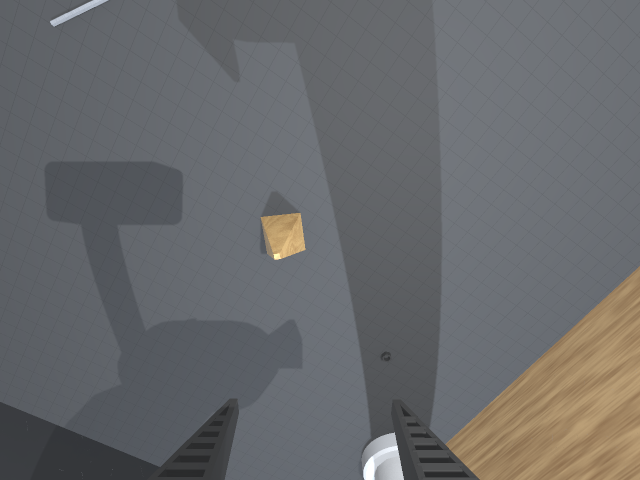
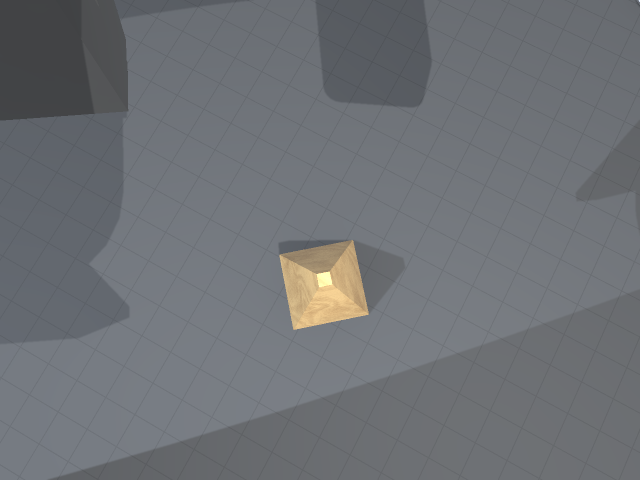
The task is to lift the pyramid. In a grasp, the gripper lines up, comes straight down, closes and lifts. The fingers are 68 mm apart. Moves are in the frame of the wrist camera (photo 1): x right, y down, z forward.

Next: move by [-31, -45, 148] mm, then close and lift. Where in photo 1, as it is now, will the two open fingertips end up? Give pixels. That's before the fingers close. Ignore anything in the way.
[243, 272] and [321, 273]

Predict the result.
The fingers miss it, and close on air.
